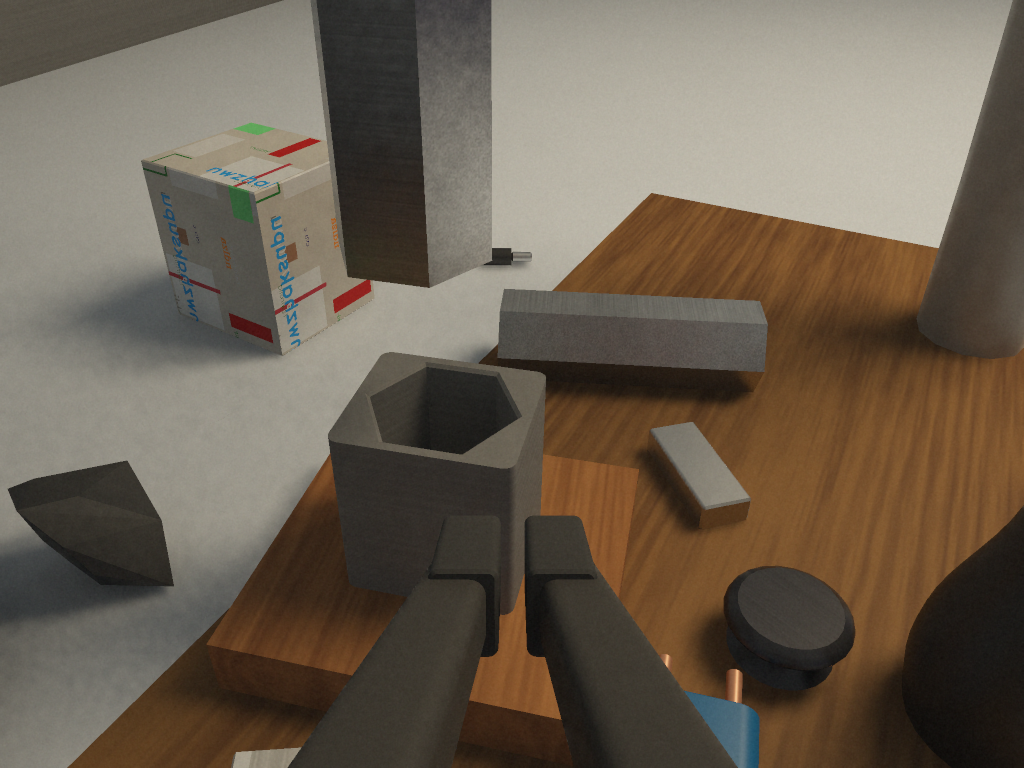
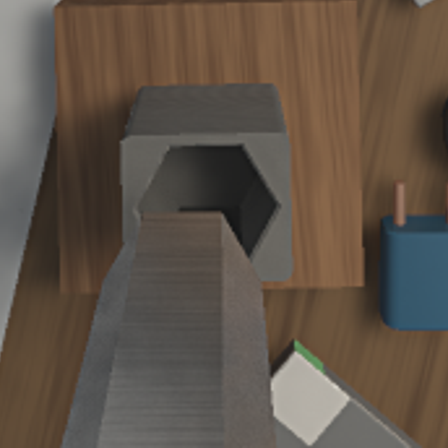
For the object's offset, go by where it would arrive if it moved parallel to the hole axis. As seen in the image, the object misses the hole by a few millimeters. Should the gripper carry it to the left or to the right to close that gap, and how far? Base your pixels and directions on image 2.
To the right, 5 mm
